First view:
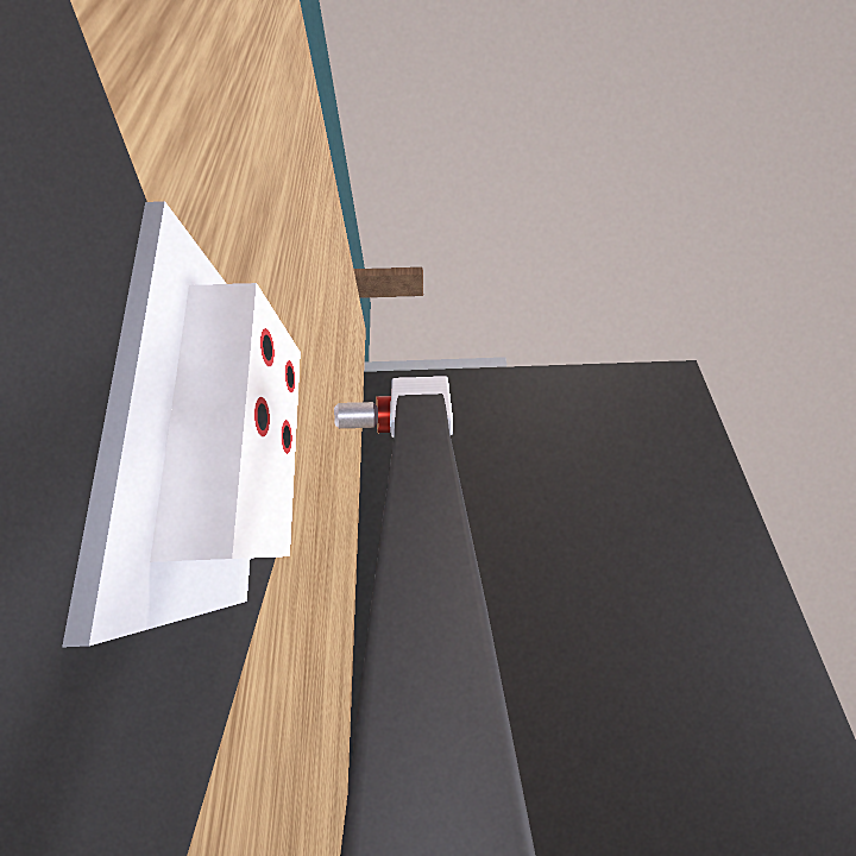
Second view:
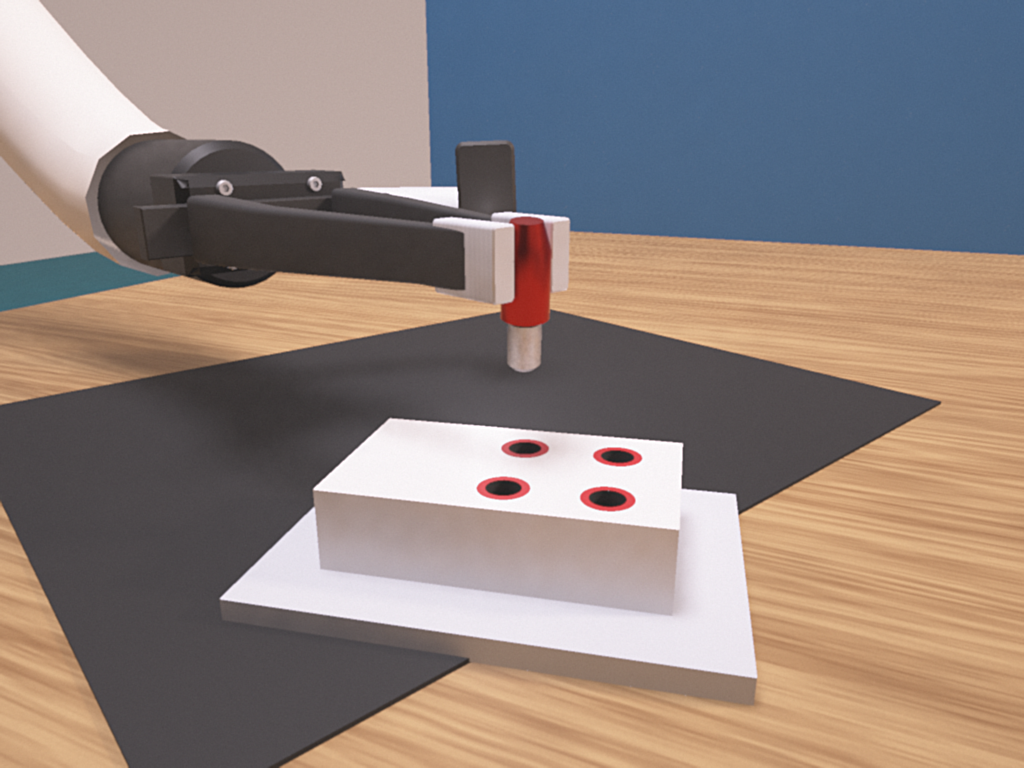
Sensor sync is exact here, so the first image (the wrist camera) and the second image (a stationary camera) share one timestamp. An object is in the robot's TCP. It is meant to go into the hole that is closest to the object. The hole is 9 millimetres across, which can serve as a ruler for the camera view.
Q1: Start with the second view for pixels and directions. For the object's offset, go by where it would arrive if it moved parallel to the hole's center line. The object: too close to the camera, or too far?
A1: Too close
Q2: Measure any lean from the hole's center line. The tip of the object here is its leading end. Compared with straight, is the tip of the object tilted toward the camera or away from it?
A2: The tip is tilted 9° away from the camera.
